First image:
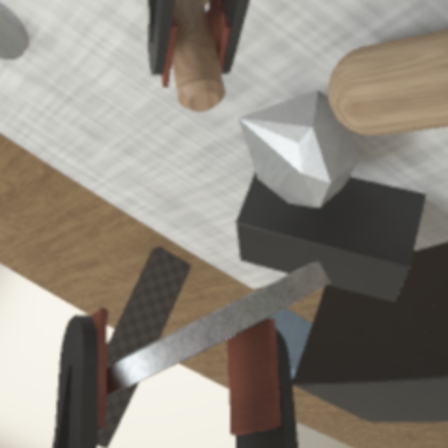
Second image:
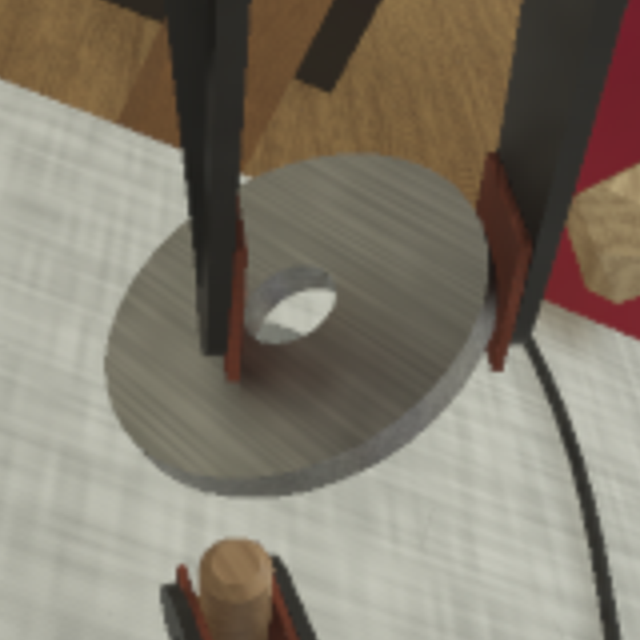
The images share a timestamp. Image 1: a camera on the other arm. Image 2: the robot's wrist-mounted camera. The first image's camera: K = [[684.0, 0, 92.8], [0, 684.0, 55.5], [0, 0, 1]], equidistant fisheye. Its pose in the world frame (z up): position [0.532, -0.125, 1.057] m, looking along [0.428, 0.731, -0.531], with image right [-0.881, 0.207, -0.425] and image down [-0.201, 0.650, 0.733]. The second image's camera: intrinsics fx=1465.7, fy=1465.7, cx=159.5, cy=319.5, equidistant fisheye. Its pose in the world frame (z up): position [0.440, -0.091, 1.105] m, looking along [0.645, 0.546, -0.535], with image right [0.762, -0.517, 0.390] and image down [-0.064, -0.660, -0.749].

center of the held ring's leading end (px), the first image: (202, 324)
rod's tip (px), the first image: (203, 102)
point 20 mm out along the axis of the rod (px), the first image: (219, 185)
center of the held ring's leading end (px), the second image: (303, 327)
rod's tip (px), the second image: (236, 563)
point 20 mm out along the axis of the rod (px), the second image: (238, 483)
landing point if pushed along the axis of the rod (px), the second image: (284, 546)
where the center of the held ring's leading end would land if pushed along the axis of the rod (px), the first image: (169, 104)
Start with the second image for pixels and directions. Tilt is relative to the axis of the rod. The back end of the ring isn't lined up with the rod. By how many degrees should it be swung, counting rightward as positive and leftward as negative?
+25°
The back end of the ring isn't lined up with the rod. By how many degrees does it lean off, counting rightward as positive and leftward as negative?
-25°
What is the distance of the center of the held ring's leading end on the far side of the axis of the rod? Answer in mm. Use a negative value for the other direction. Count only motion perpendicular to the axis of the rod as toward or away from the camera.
+3
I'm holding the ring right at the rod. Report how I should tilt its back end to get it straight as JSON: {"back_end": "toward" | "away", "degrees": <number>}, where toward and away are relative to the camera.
{"back_end": "toward", "degrees": 2}
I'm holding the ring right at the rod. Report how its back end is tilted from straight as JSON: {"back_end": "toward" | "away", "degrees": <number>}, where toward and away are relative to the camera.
{"back_end": "away", "degrees": 2}
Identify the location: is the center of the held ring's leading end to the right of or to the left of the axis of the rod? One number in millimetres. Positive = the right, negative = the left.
+6
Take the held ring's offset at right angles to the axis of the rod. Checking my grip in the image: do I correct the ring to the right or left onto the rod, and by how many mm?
Left, 6 mm
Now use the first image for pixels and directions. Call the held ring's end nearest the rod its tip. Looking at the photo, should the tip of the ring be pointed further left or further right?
It should be pointed further right.
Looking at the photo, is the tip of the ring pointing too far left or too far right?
It's pointing too far left.
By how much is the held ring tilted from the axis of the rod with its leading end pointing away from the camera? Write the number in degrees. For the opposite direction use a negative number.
-17
